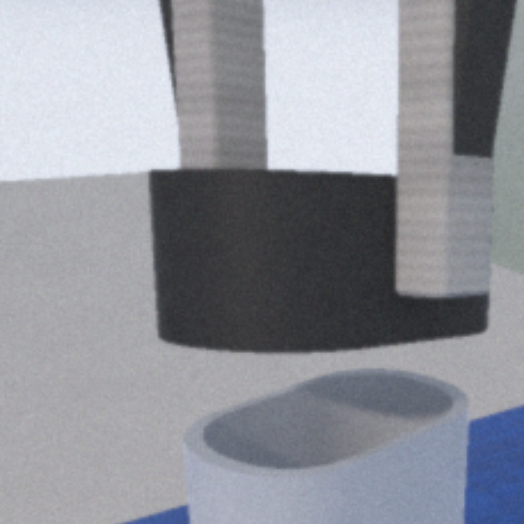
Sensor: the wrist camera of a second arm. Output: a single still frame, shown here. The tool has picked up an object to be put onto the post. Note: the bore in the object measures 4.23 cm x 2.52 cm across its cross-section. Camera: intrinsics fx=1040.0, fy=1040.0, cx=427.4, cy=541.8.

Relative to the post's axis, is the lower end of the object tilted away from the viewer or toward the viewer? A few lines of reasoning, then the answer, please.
If it were straight, the object would be seen about 73° from end-on
It's seen about 84° from end-on
Its top leans 84 - 73 = 11° away from the viewer, so its lower end points toward the viewer
=> toward
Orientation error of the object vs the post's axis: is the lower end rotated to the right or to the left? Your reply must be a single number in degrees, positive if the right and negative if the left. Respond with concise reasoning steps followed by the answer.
Lower end at [332, 332]
10 mm back along its center line: [332, 250]
If it were straight, that would be at [331, 252]
The difference has a component of 0.3 px to the right
At about 8.22 px/mm, that's 0.3 / 8.22 = 0.0 mm
Its top leans asin(0.0 / 10) = 0° that way
=> 0
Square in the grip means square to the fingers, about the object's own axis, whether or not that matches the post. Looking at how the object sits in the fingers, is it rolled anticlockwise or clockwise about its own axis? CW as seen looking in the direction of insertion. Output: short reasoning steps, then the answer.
Across its lower end, its midline runs from [257, 324] to [418, 342]
Square in the fingers, that would run from [254, 324] to [421, 342]
So it's rolled about 3° clockwise
=> clockwise
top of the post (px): [333, 416]
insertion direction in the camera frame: [-0.03, 0.88, 0.48]
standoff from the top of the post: 11.2 mm
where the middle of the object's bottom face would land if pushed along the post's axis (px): [333, 416]
